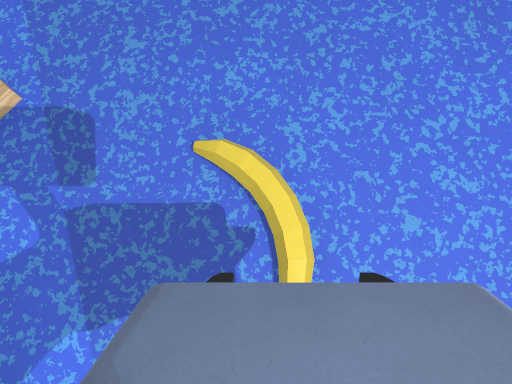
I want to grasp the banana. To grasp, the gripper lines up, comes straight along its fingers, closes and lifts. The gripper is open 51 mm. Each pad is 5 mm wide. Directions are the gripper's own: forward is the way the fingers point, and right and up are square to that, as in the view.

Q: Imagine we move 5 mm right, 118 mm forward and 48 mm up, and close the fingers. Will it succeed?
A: No

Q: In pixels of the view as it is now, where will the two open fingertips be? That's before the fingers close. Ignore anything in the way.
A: (254, 143) and (328, 142)

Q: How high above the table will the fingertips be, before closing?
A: 36 mm

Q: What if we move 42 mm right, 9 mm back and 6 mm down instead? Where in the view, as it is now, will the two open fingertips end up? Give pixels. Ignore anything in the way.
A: (339, 301) and (474, 301)

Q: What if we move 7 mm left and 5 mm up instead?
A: (216, 267) and (342, 266)

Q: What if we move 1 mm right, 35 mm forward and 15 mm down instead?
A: (242, 277) and (343, 277)

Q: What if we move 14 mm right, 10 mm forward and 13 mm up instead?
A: (267, 239) and (388, 238)
